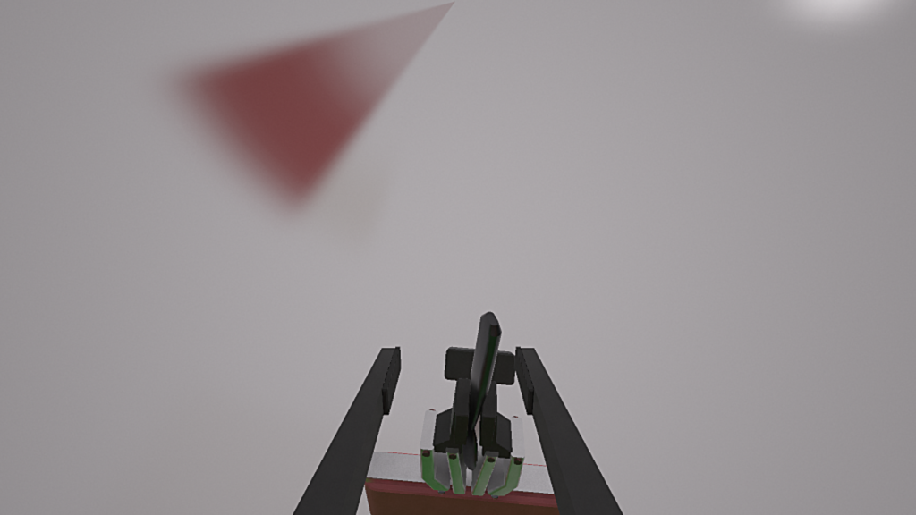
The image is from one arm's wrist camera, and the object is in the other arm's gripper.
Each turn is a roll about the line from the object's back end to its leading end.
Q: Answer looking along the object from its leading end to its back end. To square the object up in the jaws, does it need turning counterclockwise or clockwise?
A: clockwise

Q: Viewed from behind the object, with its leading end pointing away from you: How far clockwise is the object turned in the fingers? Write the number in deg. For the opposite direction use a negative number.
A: 23

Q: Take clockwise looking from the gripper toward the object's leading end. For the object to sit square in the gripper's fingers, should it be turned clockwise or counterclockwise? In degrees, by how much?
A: 23° counterclockwise

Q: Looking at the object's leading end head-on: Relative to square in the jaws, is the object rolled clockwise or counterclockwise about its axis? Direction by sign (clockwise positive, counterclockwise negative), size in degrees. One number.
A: -23
